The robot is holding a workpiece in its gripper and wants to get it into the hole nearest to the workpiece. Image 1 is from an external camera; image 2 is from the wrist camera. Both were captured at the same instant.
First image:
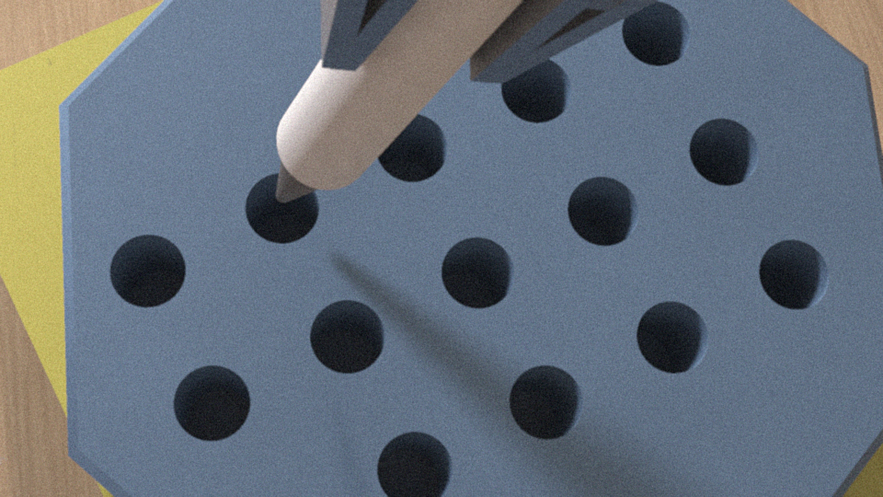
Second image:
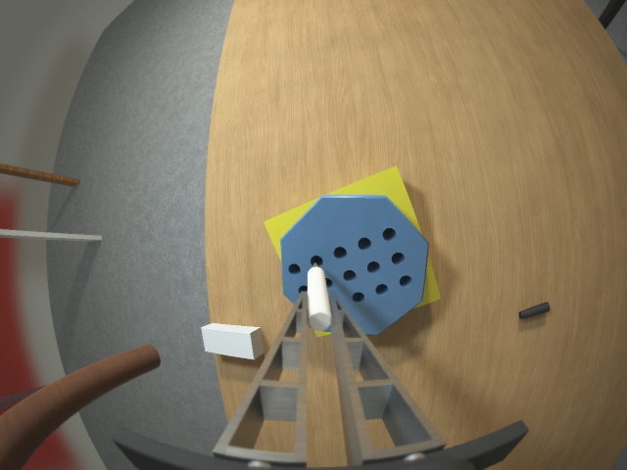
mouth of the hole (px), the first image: (282, 208)
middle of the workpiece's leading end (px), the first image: (283, 195)
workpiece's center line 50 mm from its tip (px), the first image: (364, 92)
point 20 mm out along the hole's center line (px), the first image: (280, 173)
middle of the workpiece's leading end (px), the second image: (315, 263)
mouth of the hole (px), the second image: (316, 261)
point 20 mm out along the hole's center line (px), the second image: (312, 268)
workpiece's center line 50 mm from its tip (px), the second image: (316, 285)
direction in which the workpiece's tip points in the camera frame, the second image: [-0.02, -0.21, 0.98]
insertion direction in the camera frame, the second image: [0.21, -0.20, 0.96]
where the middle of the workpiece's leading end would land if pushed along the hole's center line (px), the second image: (316, 261)
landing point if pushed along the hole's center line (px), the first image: (283, 207)
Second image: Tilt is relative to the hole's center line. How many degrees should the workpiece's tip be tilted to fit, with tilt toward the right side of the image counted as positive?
13°
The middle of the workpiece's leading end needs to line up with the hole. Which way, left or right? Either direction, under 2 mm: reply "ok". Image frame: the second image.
ok
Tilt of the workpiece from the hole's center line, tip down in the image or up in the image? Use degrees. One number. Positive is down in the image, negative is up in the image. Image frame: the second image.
0
